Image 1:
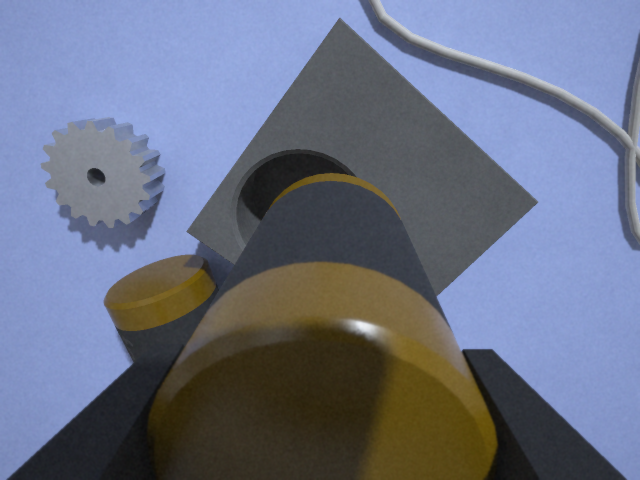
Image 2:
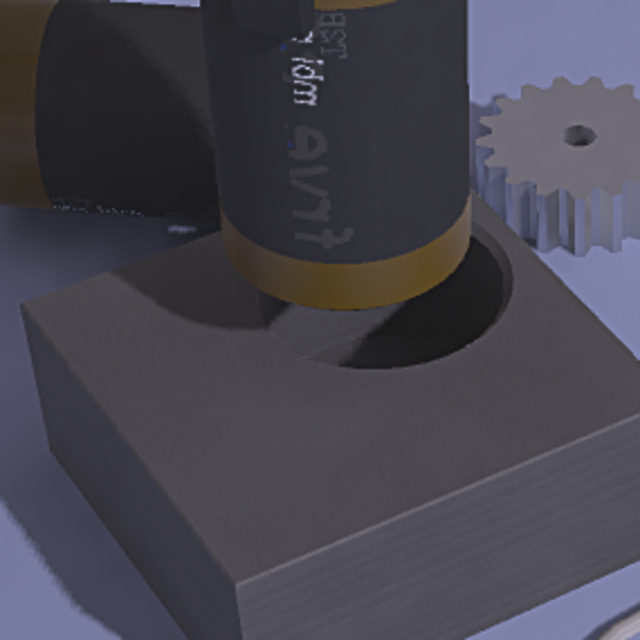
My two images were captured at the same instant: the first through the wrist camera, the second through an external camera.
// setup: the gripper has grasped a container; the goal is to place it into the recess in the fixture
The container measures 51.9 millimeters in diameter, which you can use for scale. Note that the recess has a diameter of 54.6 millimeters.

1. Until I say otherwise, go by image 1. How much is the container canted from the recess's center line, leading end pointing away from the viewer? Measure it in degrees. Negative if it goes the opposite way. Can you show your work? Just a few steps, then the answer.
If it were straight, the container would be seen about 23° from end-on
It's seen about 22° from end-on
Its back end leans 23 - 22 = 1° toward the viewer, so its leading end points away from the viewer
Answer: 1
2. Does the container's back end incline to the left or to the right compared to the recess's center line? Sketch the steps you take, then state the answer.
Leading end at (331, 242)
50 mm back along its center line: (327, 318)
If it were straight, that would be at (332, 321)
The difference has a component of 5.3 px to the left
At about 4.07 px/mm, that's 5.3 / 4.07 = 1.3 mm
Its back end leans asin(1.3 / 50) = 1° that way, so its leading end points to the right
Answer: left
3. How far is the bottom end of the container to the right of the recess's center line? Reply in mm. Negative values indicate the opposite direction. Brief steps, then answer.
Leading end at (331, 242), recess at (300, 220)
Gap along the axis ≈ 21.4 mm
Pushed straight in, it lands at (331, 222)
Its miss has a component of 31.4 px to the right
Scale that way ≈ 2.4 px/mm
Offset = 31.4 / 2.4 = 13.1 mm
Answer: 13.1
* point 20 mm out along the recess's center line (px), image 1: (296, 238)
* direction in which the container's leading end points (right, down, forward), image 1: [0.05, -0.37, 0.93]
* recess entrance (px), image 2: (380, 282)
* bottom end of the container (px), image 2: (347, 239)
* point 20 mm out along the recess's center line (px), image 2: (375, 209)
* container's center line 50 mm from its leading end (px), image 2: (336, 38)
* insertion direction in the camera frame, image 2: [-0.03, 0.68, 0.73]
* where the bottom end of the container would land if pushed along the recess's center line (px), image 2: (354, 317)
